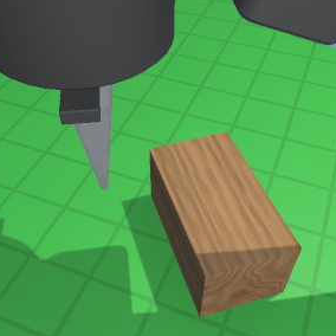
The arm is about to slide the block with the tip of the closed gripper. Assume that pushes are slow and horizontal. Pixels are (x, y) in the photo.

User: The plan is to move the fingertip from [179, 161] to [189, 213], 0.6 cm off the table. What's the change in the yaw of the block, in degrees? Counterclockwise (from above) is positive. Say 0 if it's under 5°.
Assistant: 8
